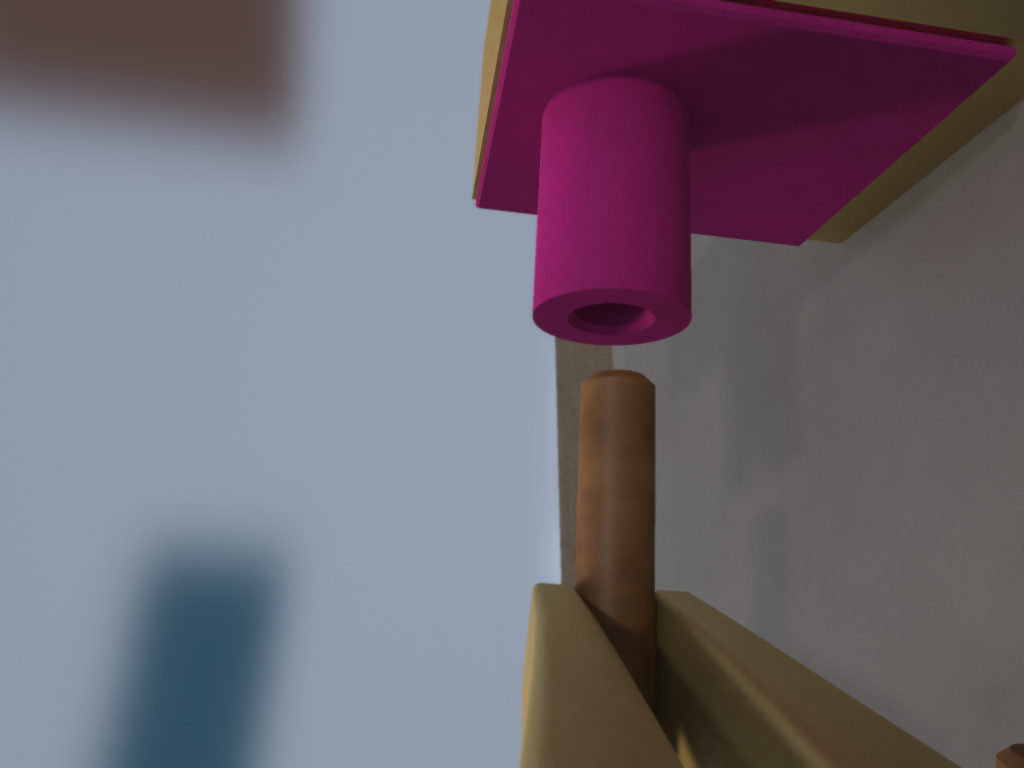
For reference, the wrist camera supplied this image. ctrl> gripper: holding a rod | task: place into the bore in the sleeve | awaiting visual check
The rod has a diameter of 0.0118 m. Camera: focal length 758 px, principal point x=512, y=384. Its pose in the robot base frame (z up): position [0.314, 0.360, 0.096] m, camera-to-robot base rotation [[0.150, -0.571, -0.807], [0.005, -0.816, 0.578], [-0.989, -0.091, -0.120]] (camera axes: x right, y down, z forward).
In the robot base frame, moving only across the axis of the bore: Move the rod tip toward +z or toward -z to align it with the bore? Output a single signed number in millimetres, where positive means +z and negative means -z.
1.3
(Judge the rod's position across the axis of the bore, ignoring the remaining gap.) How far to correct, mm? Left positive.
1.3 mm
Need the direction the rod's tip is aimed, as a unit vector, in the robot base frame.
[0.33, 0.94, 0.00]
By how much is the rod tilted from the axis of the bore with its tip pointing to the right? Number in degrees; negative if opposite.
0
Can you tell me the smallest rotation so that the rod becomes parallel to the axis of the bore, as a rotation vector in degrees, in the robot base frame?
[0, 0, 0]
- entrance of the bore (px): x=610, y=319
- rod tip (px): x=618, y=377
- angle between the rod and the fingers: 67°
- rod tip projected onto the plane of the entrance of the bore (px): x=619, y=319
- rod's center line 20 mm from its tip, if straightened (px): x=616, y=501
